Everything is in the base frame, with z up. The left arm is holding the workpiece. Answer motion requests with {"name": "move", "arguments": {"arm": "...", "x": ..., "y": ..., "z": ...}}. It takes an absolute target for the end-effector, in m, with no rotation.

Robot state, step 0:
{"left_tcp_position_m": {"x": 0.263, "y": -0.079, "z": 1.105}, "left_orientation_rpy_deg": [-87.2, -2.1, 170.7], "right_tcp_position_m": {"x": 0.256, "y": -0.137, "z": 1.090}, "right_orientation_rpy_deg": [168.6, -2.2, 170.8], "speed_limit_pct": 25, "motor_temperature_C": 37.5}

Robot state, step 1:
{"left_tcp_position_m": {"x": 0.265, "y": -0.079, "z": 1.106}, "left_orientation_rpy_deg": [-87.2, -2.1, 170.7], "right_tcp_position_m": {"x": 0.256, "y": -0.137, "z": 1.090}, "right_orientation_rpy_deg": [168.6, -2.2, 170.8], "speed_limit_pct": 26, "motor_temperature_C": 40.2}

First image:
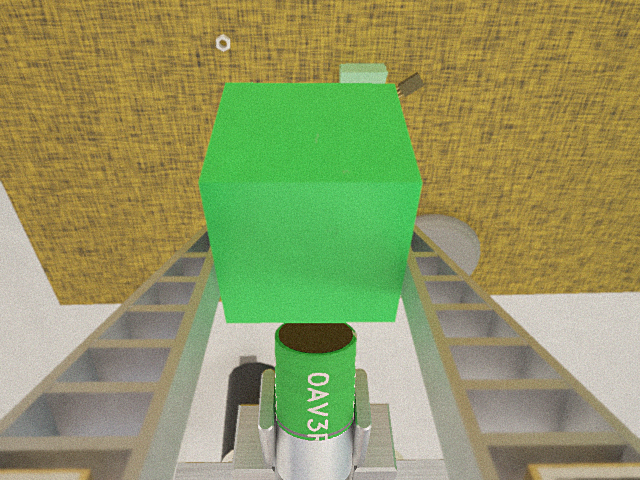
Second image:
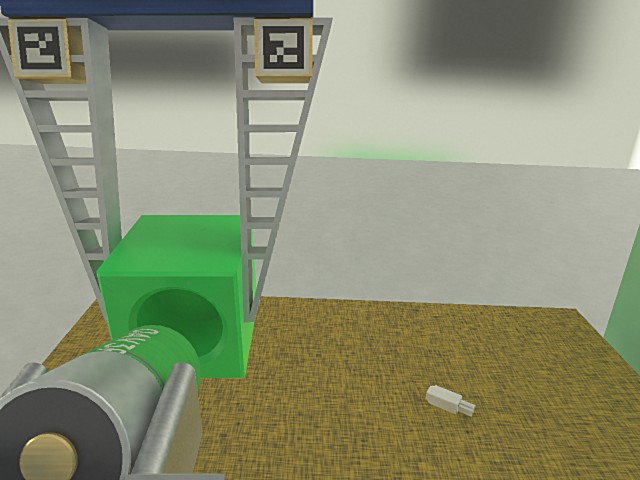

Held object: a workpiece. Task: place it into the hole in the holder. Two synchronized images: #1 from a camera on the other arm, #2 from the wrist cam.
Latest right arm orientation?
[168.6, -2.2, 170.8]
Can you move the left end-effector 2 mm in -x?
{"name": "move", "arguments": {"arm": "left", "x": 0.263, "y": -0.079, "z": 1.106}}
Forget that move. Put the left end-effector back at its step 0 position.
{"name": "move", "arguments": {"arm": "left", "x": 0.263, "y": -0.079, "z": 1.105}}
